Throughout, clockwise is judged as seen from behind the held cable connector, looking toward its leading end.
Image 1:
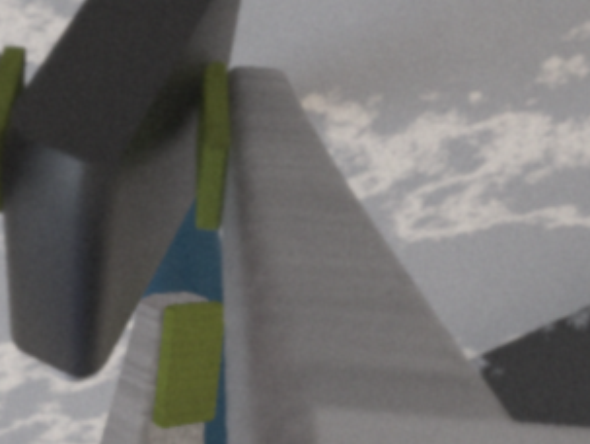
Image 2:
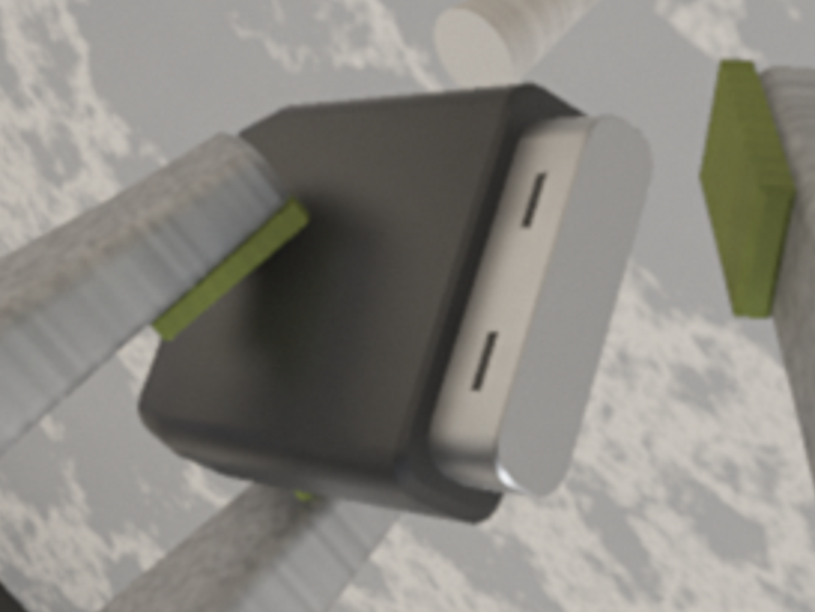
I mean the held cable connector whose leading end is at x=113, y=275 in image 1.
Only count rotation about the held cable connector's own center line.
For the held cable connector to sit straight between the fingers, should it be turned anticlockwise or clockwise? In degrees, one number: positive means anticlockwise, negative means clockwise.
+21.9
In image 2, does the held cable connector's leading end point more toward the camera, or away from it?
toward
